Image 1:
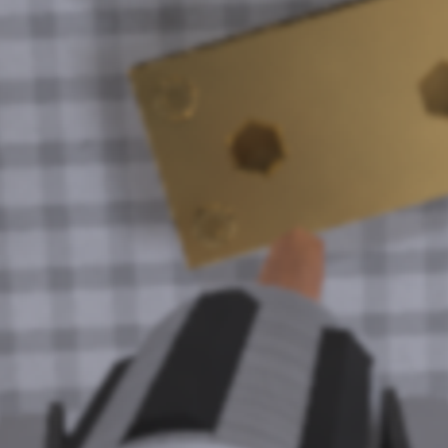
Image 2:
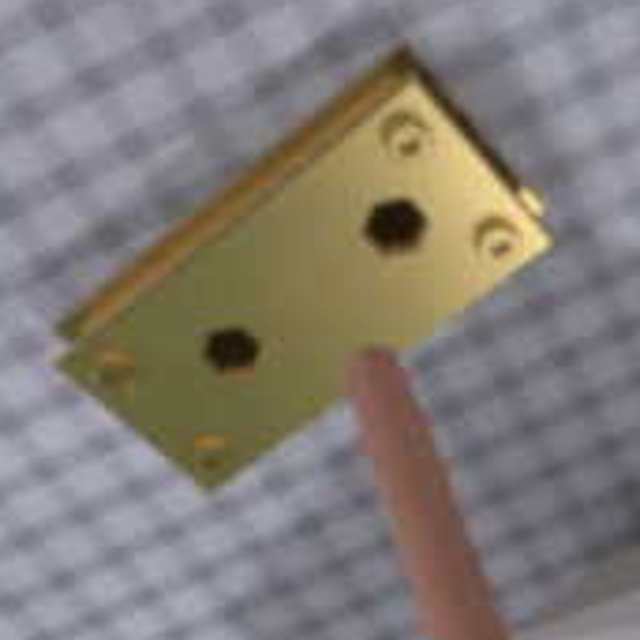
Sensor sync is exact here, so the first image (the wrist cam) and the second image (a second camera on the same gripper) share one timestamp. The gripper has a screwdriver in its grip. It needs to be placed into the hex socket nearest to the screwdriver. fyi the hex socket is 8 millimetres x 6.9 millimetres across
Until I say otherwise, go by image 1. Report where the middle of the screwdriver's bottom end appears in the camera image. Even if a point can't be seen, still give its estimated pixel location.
[298, 254]

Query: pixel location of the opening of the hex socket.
[256, 149]

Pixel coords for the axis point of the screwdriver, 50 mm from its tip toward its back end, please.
[269, 353]

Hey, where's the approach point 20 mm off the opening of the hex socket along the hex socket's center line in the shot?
[258, 169]

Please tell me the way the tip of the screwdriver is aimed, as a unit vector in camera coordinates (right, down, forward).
[0.10, -0.22, 0.97]

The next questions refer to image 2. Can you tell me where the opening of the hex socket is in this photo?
[396, 227]

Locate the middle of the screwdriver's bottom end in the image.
[372, 369]

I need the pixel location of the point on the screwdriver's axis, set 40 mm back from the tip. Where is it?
[451, 592]

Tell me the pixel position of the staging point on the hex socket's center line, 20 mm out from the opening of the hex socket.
[416, 314]

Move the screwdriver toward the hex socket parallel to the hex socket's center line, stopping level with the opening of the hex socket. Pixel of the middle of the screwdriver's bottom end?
[336, 190]

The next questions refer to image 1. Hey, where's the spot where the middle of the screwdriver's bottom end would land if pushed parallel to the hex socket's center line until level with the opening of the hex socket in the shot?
[290, 204]

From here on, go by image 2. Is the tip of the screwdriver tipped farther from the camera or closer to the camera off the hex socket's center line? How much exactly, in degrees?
farther, 1°

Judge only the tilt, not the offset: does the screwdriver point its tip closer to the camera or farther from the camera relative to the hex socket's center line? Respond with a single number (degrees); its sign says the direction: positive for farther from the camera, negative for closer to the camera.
1

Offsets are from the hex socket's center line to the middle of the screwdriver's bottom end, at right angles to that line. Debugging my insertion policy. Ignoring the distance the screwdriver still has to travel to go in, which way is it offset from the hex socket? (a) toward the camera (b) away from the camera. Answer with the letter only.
a

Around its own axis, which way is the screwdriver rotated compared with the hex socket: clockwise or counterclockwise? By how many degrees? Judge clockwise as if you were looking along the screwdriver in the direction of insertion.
clockwise, 14°

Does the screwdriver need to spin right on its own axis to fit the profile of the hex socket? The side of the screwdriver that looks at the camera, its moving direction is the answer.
no

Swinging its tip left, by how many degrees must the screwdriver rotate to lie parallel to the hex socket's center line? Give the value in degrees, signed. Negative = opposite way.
-5

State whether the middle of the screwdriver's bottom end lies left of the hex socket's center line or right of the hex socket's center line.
left

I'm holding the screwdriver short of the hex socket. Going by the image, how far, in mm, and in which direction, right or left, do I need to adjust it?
6.4 mm, right
